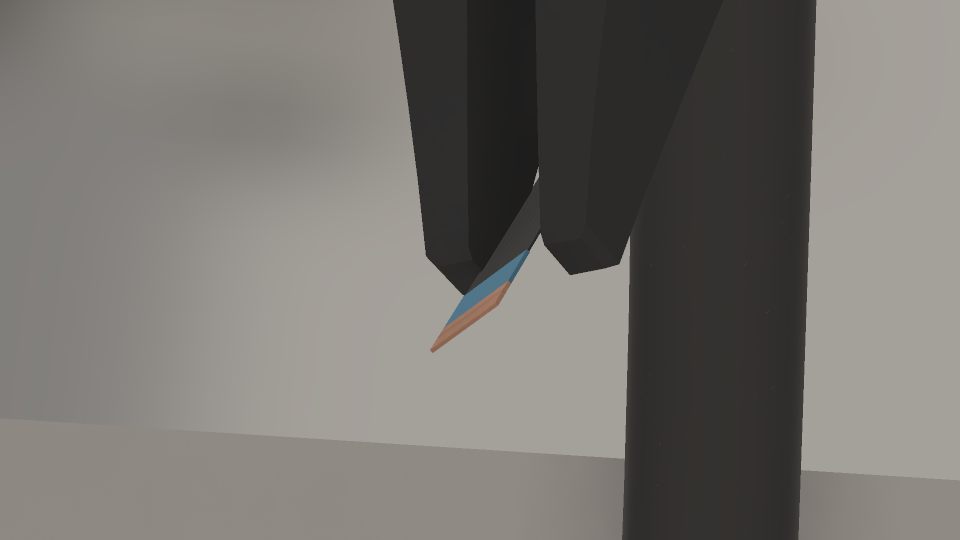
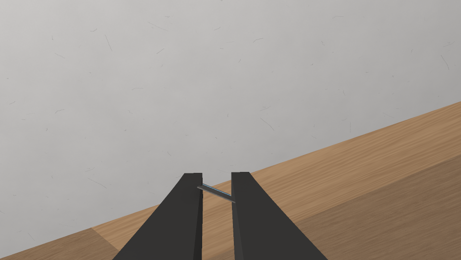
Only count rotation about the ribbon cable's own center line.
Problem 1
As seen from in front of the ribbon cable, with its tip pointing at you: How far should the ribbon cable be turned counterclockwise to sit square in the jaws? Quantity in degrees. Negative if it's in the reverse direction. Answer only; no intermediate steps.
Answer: -23
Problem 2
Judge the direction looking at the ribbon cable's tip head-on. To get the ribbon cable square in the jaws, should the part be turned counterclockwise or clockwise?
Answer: clockwise
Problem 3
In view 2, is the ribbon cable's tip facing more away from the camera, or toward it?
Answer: away
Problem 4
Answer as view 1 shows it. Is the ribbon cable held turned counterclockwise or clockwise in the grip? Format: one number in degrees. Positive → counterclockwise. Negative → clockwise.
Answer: 23
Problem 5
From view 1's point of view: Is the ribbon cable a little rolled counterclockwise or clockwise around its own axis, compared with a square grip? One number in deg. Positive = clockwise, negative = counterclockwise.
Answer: -23
